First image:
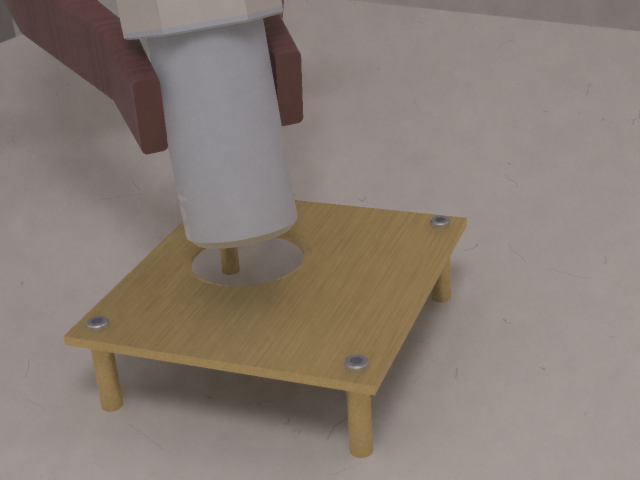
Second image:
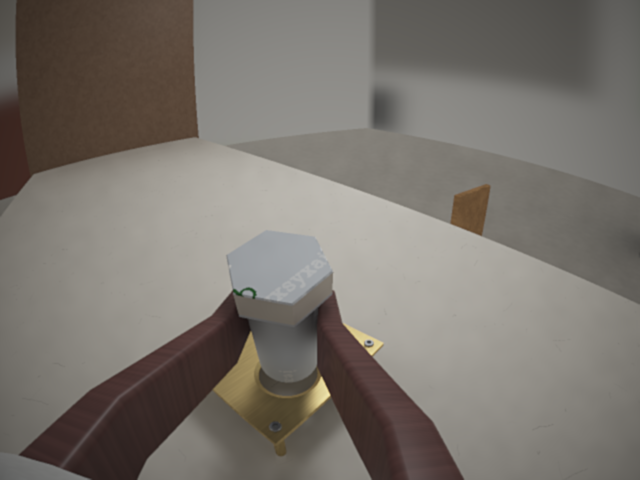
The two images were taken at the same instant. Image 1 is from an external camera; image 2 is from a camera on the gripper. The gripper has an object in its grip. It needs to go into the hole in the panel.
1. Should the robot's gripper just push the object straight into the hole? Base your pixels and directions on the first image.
No. Tilt the object's rear end 4° right and 13° towards the camera, pivoting on its lower end. Shift the object 2.5 mm away from the camera. Then push it straight in.
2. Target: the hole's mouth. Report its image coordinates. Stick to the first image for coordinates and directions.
(247, 253)
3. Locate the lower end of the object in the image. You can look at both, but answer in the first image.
(243, 234)
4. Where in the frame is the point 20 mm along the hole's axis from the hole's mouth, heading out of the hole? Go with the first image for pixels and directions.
(239, 179)
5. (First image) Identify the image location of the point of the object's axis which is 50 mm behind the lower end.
(204, 26)
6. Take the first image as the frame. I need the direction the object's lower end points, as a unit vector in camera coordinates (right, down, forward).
[0.16, 0.96, 0.24]
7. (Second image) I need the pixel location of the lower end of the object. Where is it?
(289, 358)
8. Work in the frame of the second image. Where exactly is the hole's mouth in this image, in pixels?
(287, 371)
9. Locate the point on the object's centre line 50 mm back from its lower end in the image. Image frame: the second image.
(279, 286)
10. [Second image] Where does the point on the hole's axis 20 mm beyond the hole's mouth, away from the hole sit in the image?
(284, 341)
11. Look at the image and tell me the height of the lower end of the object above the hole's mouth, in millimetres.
6.7 mm
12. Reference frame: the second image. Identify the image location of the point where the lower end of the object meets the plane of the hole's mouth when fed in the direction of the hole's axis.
(290, 367)
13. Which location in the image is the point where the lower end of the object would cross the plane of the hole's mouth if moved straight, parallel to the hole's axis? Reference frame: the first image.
(246, 258)
